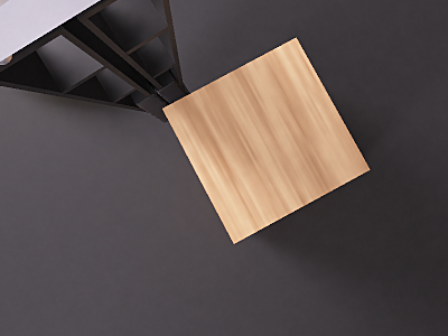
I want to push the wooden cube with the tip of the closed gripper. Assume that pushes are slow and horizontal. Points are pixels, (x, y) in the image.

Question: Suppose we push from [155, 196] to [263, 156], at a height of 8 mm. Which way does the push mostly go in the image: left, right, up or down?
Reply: right

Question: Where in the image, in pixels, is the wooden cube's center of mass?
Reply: [268, 148]

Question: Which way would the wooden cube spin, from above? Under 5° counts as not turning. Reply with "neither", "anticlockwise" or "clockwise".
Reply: neither
